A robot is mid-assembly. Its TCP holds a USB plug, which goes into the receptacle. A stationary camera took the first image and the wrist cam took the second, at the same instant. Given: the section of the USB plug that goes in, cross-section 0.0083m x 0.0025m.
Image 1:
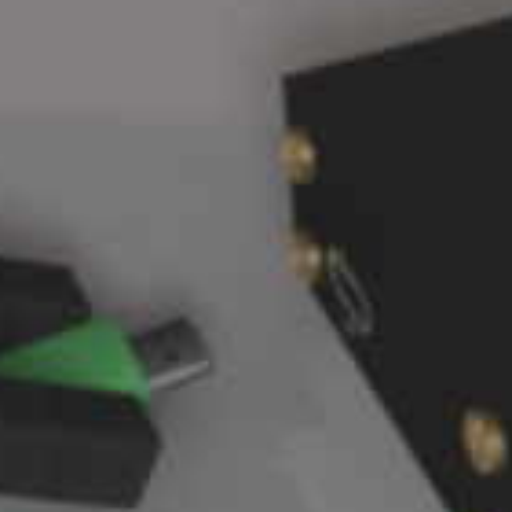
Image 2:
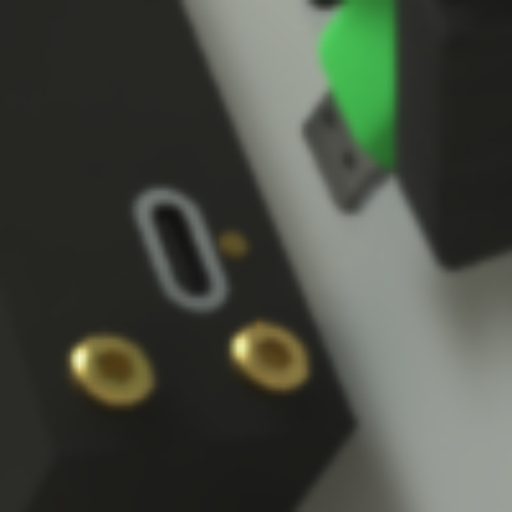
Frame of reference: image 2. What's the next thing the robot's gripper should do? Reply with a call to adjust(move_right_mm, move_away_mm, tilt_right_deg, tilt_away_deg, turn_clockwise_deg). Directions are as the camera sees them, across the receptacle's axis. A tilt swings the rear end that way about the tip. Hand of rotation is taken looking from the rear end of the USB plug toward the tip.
adjust(-6.2, -0.3, -4, -4, 2)
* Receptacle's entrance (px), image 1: (349, 291)
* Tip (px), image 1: (201, 344)
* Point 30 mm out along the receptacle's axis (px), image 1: (48, 375)
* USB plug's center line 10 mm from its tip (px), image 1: (103, 380)
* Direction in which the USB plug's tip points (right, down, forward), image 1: [0.93, -0.33, 0.16]
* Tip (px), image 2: (330, 170)
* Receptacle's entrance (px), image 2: (180, 249)
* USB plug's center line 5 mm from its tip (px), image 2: (365, 124)
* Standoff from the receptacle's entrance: 14.0 mm
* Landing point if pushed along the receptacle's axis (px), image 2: (254, 290)
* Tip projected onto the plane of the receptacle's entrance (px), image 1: (337, 305)
